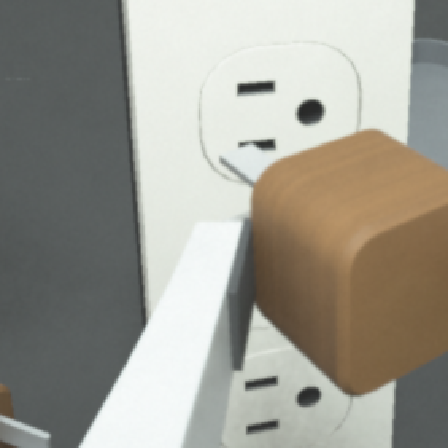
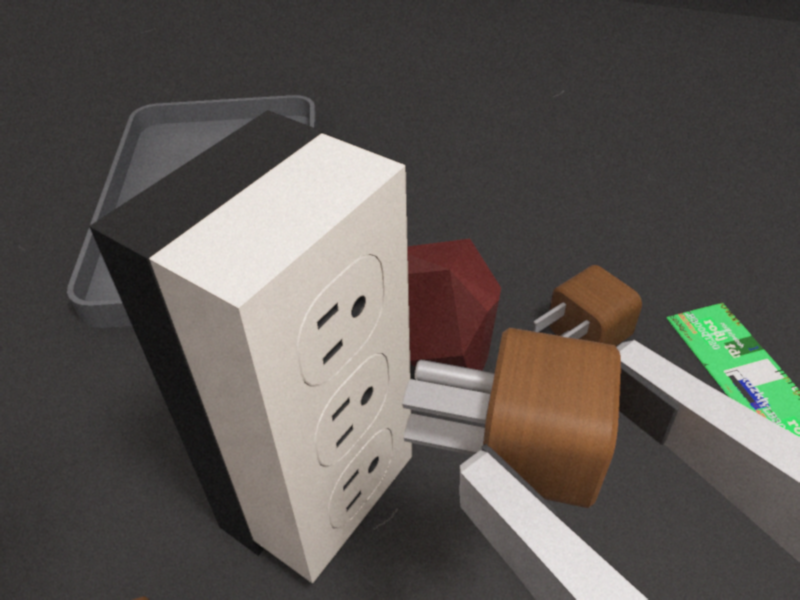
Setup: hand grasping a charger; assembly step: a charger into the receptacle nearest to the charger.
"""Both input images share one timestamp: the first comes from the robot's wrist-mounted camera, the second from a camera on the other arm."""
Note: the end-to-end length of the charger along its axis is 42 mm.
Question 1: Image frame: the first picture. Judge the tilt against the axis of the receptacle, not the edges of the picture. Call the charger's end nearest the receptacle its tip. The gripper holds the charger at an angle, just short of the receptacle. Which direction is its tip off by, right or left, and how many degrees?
Left, 19 degrees

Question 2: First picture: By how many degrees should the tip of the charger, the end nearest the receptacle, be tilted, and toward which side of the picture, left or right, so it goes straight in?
19° to the right

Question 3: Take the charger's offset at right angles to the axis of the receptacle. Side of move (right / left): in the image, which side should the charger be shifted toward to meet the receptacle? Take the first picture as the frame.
Right

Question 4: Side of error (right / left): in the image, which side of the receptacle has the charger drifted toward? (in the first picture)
Left

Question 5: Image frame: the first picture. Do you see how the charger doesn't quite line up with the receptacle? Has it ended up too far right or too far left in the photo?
It's ended up too far left.

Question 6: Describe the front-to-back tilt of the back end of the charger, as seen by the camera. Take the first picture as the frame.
Leaning away from the camera

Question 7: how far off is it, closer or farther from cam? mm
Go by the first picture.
closer, 4.2 mm

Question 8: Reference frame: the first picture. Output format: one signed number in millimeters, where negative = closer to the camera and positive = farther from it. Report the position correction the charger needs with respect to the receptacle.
4.2
